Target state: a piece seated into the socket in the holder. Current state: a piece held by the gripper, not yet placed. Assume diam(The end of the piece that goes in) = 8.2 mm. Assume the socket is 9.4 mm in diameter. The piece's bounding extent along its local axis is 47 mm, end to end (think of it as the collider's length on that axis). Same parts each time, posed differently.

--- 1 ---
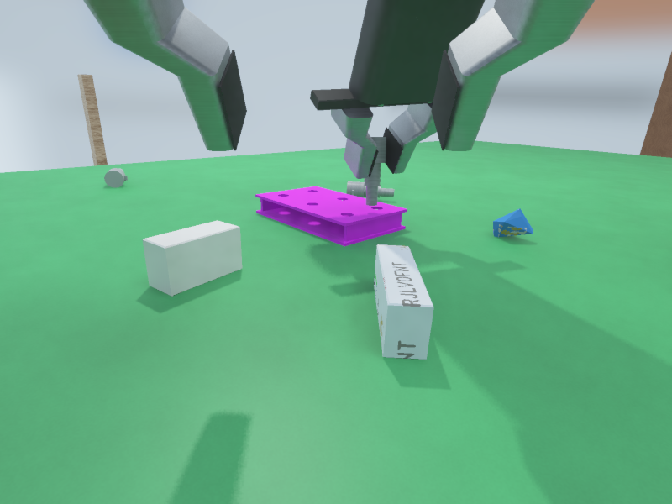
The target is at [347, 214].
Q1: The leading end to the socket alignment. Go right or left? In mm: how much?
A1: left, 17.0 mm
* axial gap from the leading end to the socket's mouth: 5.9 mm

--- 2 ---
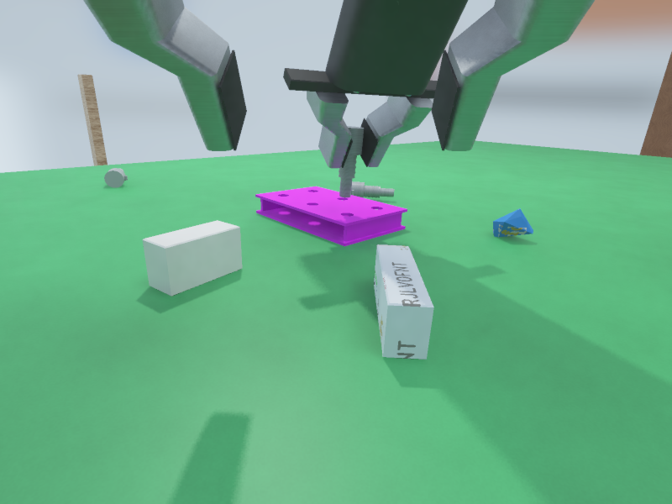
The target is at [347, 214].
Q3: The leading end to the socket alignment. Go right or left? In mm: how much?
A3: right, 2.2 mm
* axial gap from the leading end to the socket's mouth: 12.1 mm

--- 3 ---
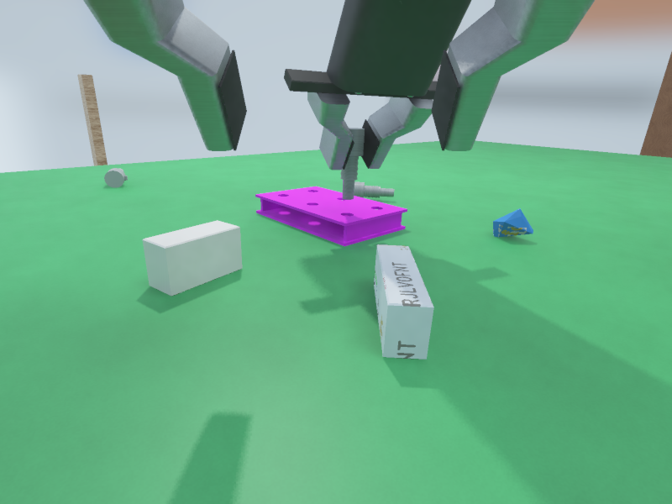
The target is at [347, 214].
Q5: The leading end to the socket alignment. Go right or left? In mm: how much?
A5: 0.0 mm
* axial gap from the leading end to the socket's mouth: 11.4 mm

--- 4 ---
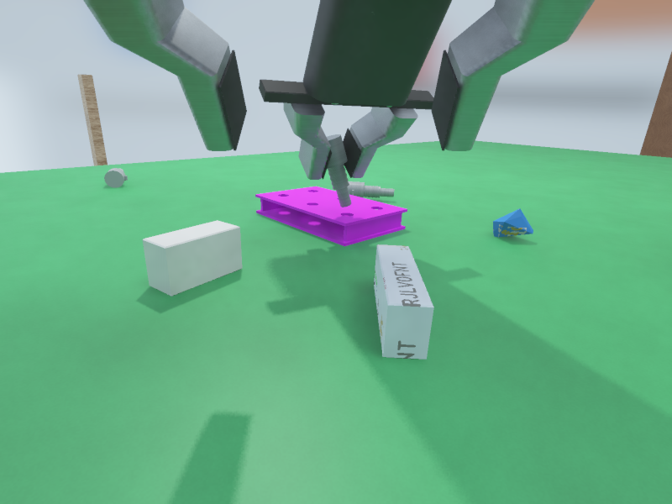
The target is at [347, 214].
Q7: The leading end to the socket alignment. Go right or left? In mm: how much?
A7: right, 1.0 mm
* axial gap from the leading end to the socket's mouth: 7.1 mm

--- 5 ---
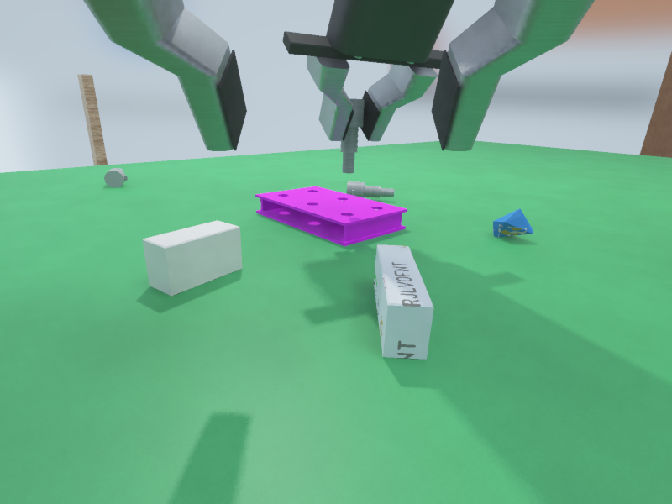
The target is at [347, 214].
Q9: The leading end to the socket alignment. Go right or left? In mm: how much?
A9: right, 0.7 mm
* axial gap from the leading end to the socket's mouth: 29.0 mm

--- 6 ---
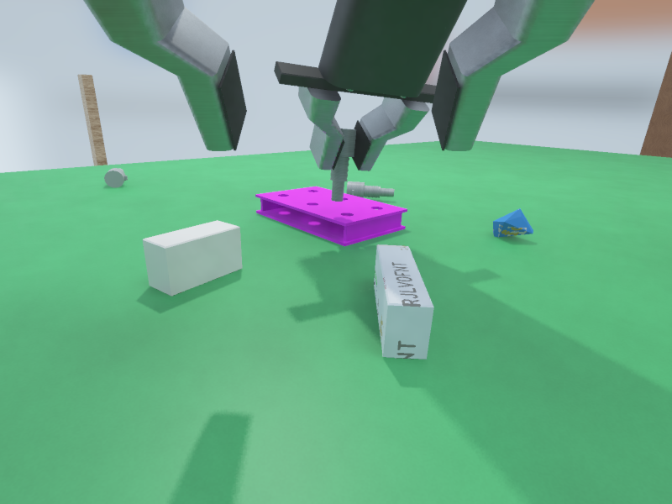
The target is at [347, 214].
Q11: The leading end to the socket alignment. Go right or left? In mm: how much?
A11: right, 7.5 mm
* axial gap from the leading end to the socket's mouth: 11.3 mm

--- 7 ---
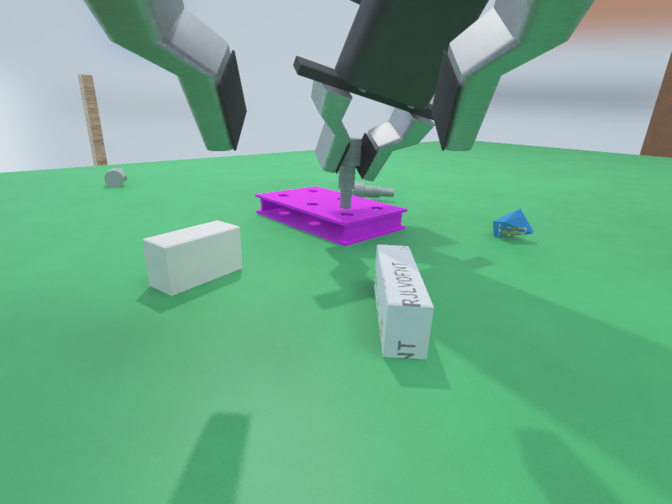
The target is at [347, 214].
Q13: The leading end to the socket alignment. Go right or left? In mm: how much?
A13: right, 1.6 mm
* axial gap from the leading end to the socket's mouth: 5.0 mm

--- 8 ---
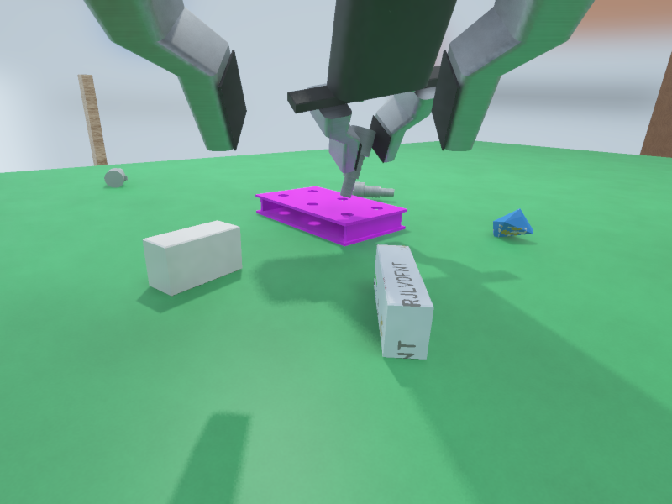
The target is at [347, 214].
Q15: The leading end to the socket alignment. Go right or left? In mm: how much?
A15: right, 1.9 mm
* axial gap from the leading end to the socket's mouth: 12.6 mm
